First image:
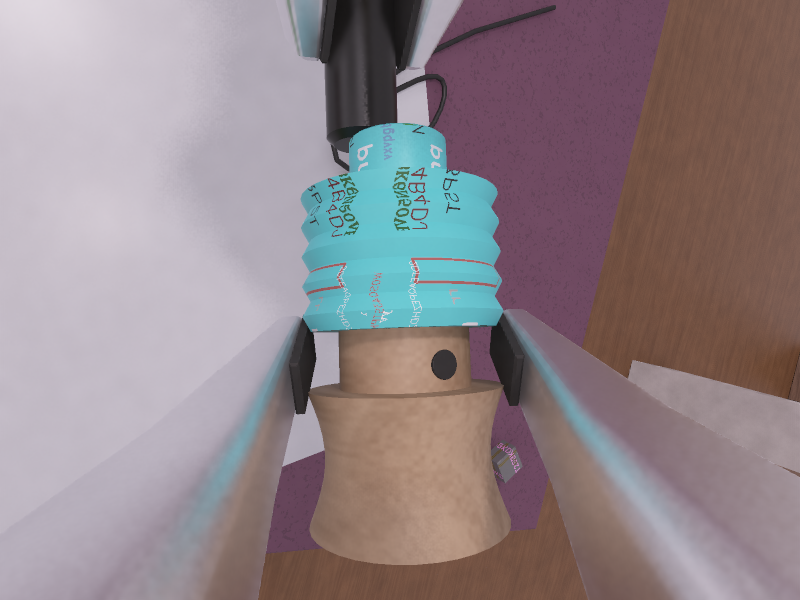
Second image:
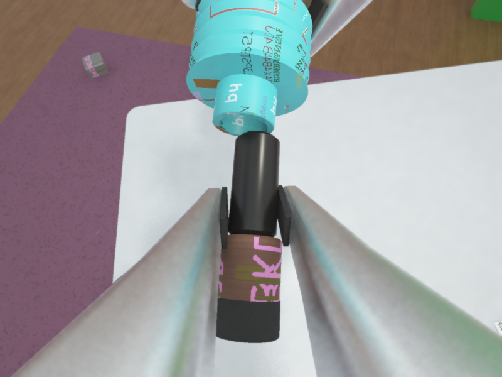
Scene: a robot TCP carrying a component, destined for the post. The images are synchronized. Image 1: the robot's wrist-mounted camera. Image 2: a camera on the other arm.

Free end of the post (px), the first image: (362, 145)
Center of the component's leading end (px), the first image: (397, 143)
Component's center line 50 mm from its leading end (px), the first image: (404, 362)
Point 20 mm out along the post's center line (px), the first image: (365, 229)
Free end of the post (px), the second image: (257, 138)
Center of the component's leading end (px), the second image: (243, 126)
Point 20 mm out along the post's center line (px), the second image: (260, 92)
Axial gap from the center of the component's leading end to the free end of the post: 1.1 mm
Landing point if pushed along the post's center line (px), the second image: (243, 129)
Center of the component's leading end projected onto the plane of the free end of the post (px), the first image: (397, 139)
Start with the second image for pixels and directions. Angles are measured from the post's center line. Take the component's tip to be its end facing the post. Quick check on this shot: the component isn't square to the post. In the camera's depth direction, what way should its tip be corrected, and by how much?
Toward the camera, 4.5°
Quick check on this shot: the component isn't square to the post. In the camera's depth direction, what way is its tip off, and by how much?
Away from the camera, 4.5°
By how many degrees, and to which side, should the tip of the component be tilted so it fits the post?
2.0° to the right
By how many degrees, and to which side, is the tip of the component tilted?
2.0° to the left
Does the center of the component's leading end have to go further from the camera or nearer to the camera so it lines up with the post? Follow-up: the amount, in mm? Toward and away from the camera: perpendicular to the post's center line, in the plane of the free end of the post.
Further, 7.2 mm
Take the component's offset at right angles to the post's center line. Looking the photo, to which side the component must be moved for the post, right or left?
Right
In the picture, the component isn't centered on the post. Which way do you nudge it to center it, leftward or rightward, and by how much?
Rightward, 5.6 mm
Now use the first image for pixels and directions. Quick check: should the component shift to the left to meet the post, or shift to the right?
It should shift to the left.
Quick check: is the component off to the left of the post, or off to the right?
It's off to the right.
